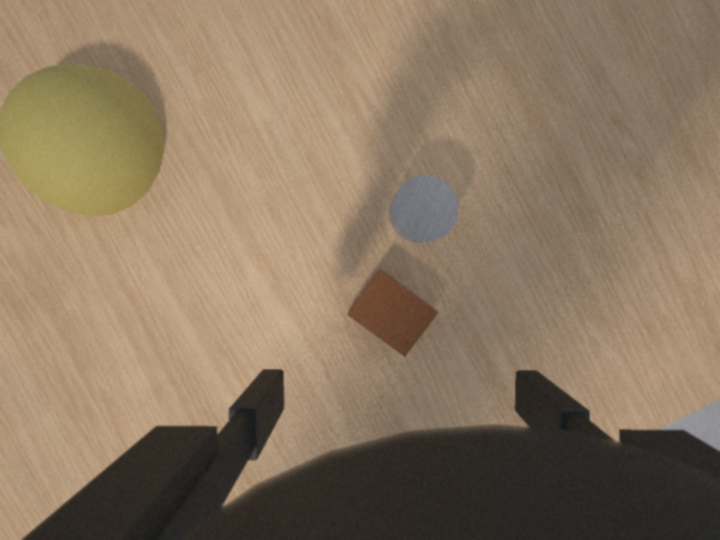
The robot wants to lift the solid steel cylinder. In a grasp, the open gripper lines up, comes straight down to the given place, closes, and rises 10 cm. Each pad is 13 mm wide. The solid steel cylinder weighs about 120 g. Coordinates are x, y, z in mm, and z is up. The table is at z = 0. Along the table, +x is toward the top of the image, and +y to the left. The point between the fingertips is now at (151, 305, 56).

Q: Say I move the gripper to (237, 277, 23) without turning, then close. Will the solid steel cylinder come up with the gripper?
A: No.

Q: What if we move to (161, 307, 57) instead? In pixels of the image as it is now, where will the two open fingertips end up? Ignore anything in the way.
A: (279, 364) and (513, 365)

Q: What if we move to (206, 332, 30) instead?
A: (232, 240) and (432, 239)

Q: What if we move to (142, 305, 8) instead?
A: (305, 374) and (479, 375)

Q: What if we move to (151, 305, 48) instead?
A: (288, 382) and (507, 384)

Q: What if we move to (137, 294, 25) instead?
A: (325, 397) and (517, 398)

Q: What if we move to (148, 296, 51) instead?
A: (311, 394) and (536, 395)

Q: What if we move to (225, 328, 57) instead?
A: (217, 185) and (455, 184)
